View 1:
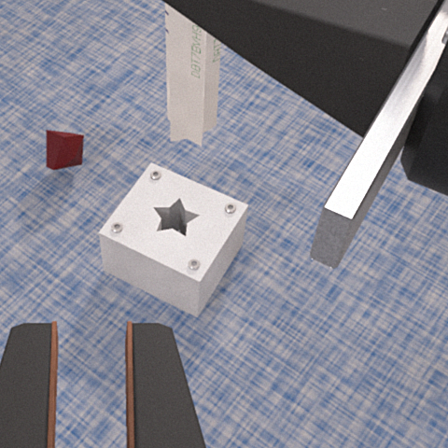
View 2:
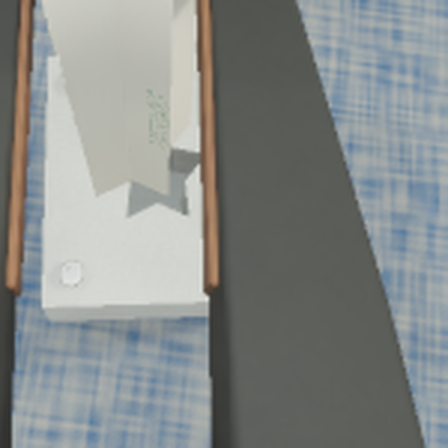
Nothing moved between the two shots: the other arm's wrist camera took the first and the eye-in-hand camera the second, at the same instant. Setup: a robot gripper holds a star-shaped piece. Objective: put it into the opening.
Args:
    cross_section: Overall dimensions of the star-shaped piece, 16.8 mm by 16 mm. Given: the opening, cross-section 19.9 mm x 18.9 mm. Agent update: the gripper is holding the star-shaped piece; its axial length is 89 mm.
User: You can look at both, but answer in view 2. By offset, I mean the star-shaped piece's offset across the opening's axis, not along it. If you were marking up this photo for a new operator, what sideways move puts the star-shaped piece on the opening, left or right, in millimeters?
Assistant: Right, 5 mm
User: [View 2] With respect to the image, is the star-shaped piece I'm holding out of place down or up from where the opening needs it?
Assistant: down
